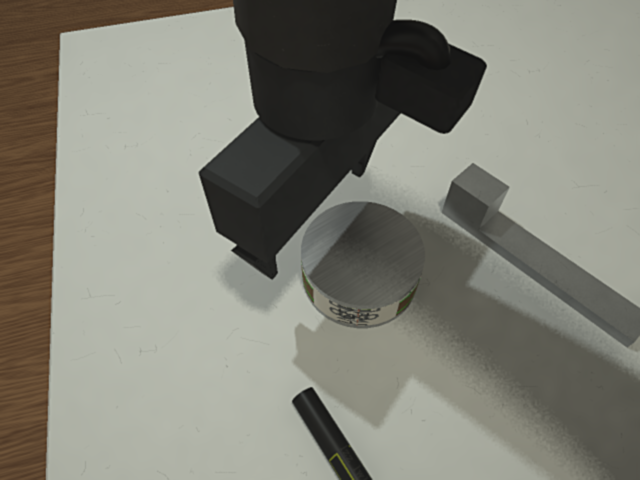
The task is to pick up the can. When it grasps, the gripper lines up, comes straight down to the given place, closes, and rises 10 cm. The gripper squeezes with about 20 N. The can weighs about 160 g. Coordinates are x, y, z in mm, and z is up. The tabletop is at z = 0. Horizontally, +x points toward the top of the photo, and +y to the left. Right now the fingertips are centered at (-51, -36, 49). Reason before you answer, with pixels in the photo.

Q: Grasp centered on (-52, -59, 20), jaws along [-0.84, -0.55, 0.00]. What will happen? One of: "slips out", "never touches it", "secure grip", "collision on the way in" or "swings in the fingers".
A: Open fingertips: (313, 200) and (389, 293)
Their height above the table: 20 mm
Way in: a finger hits the can at (398, 283).
Answer: collision on the way in
